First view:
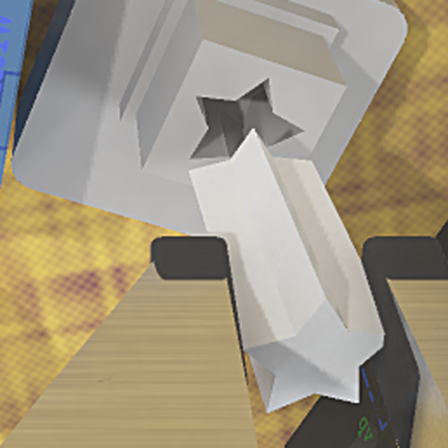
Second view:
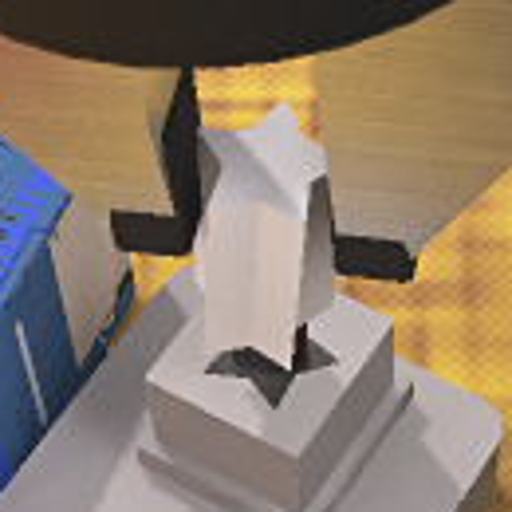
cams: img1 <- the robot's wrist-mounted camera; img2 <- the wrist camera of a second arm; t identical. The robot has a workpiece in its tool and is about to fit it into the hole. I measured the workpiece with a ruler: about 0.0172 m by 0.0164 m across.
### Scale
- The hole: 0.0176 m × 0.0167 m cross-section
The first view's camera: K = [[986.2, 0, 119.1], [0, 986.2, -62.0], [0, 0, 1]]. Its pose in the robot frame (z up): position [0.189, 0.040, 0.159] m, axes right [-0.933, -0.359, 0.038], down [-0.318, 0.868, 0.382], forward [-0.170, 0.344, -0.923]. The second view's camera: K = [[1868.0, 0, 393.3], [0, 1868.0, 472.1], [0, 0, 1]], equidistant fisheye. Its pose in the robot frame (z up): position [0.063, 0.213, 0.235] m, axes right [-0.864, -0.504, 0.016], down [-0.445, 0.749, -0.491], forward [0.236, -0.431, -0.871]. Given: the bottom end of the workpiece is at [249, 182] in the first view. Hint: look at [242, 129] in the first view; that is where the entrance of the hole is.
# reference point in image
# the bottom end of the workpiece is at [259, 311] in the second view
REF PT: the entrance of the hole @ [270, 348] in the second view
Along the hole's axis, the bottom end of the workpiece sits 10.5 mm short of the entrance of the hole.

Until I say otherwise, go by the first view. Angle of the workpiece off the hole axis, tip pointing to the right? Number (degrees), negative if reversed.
-4
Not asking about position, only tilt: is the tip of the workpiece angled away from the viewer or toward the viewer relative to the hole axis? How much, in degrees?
toward, 3 degrees
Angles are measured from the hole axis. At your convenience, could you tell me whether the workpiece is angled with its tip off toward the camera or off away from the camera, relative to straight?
Toward
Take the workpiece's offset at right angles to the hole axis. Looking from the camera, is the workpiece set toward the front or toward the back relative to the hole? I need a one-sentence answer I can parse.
It is set toward the back.
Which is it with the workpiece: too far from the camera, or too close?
Too far from the camera, 1.4 mm.
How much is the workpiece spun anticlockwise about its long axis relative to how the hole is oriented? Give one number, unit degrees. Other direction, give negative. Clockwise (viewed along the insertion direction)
21
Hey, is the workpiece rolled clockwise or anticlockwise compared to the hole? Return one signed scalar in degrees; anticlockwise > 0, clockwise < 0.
21
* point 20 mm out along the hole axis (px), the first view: [266, 216]
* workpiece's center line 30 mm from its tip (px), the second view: [269, 167]
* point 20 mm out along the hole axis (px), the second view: [263, 255]
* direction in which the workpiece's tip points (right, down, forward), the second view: [-0.10, 0.44, 0.89]
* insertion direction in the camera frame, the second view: [-0.02, 0.49, 0.87]
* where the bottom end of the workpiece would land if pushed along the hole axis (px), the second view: [262, 358]
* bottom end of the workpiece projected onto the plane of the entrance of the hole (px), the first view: [238, 138]
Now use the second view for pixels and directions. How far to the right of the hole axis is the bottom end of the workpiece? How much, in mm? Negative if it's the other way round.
-1.0
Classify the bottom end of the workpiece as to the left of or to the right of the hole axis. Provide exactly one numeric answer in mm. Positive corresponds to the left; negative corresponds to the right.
1.0
